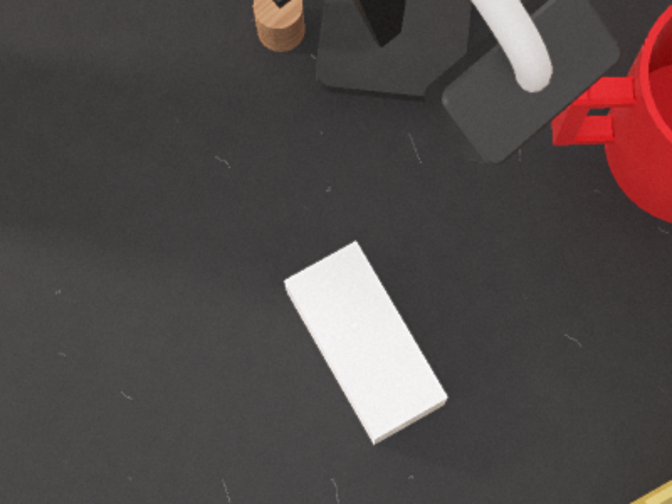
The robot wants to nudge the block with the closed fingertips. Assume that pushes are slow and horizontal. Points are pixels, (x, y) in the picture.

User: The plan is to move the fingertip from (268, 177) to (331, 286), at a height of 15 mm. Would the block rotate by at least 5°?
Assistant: No
